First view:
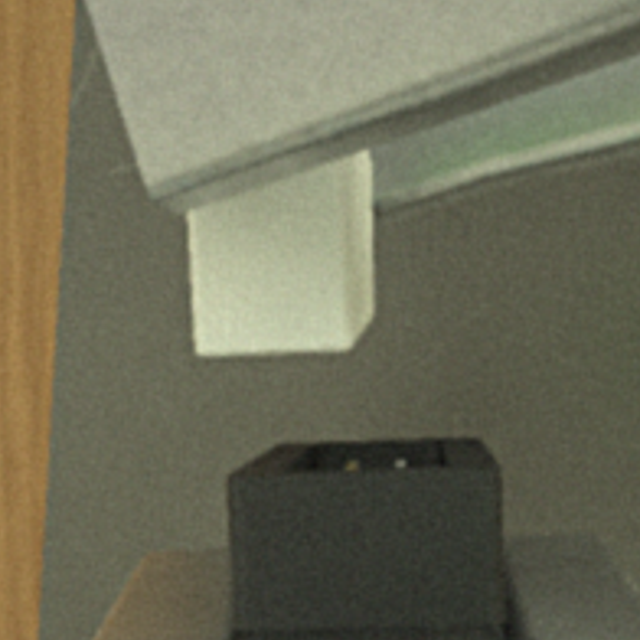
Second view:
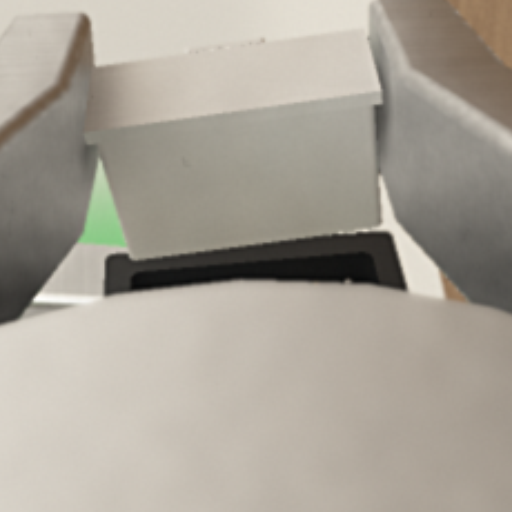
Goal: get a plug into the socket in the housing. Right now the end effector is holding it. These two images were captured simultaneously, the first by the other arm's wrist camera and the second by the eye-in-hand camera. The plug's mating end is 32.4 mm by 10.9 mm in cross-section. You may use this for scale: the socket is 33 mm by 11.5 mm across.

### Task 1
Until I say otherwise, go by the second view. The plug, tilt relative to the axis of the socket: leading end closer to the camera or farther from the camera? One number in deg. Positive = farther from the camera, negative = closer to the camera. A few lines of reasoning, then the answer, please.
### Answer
Leading end at x=252, y=212
20 mm back along its center line: x=231, y=100
If it were straight, that would be at x=248, y=97
The difference has a component of 1.2 px closer to the camera
At about 5.63 px/mm, that's 1.2 / 5.63 = 0.2 mm
Its rear end leans asin(0.2 / 20) = 1° that way, so its leading end points farther from the camera
Answer: 1
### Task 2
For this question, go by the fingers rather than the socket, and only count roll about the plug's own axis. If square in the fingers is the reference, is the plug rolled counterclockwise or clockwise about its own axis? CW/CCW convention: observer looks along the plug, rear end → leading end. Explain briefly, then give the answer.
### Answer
Across its leading end, its midline runs from x=130, y=229 to x=376, y=196
Square in the fingers, that would run from x=130, y=226 to x=377, y=199
So it's rolled about 2° counterclockwise
Answer: counterclockwise
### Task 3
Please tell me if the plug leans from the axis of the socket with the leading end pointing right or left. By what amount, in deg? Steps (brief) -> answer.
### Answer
Leading end at x=252, y=212
20 mm back along its center line: x=231, y=100
If it were straight, that would be at x=248, y=97
The difference has a component of 16.5 px left
At about 8.42 px/mm, that's 16.5 / 8.42 = 2.0 mm
Its rear end leans asin(2.0 / 20) = 6° that way, so its leading end points right
Answer: right, 6°
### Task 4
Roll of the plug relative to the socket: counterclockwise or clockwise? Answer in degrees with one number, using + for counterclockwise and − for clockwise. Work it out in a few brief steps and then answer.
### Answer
Across its leading end, its midline runs from x=130, y=229 to x=376, y=196
Matched to the socket, that would run from x=130, y=231 to x=375, y=193
So it's rolled about 1° clockwise
Answer: -1
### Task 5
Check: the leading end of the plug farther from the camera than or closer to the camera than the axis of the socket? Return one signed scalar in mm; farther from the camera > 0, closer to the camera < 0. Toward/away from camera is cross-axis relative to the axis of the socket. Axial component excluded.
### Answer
5.7
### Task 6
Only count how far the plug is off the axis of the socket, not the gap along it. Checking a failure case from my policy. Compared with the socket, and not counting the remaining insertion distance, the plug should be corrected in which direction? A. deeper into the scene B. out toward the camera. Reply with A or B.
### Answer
B
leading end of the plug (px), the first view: x=296, y=334
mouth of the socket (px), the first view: x=372, y=453
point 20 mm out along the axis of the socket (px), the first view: x=363, y=198
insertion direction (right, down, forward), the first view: [0.03, 1.00, 0.09]
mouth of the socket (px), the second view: x=255, y=296
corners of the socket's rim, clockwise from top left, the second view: x=129, y=272, x=371, y=250, x=389, y=321, x=130, y=344
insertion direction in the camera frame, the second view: [0.05, 0.81, 0.59]
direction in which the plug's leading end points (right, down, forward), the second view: [0.15, 0.79, 0.59]
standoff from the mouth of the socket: 9.7 mm
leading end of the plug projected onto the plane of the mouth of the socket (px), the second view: x=254, y=261
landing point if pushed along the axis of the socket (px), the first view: x=300, y=455
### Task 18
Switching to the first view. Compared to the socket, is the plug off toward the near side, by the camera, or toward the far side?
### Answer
Toward the far side, 0.7 mm.
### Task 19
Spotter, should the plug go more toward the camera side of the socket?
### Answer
Yes
